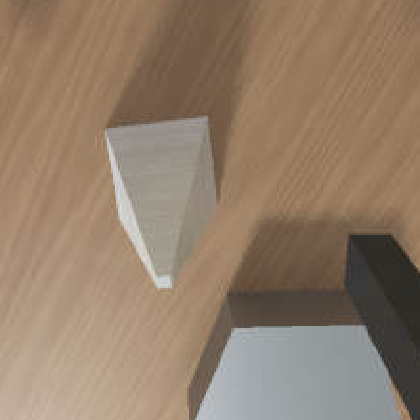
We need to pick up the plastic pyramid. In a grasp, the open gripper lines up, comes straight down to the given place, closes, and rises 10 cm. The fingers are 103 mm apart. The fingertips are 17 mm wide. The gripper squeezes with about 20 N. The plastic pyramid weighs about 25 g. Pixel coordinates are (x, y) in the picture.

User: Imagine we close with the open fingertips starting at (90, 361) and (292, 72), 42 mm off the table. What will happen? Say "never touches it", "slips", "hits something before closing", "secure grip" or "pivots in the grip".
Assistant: secure grip
